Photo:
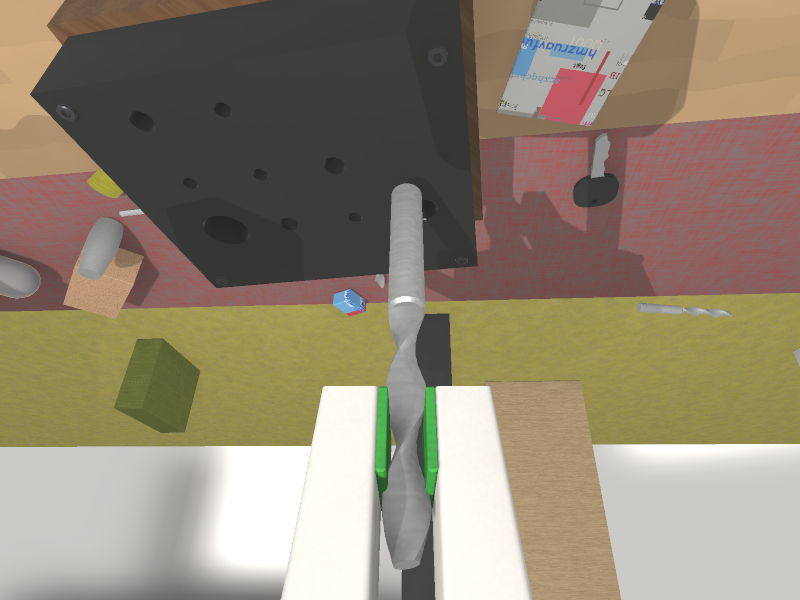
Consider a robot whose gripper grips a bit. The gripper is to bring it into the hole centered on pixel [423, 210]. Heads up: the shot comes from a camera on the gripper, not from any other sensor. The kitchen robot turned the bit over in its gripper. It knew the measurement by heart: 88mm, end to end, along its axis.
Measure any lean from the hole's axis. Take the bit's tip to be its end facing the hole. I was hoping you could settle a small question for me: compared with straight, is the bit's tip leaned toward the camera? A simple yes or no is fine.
No
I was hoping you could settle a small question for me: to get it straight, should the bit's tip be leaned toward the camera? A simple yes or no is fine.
Yes
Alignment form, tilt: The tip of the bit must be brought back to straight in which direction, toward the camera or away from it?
The tip must be brought back 8° toward the camera.
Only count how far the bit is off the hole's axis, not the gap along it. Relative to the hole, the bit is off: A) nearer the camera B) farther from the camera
A
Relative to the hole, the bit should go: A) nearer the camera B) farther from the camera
B
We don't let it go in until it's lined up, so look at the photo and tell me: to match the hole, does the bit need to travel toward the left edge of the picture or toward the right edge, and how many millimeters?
Toward the right edge, 4.8 mm
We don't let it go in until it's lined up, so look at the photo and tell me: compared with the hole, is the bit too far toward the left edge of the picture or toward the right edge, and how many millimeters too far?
Toward the left edge, 4.8 mm
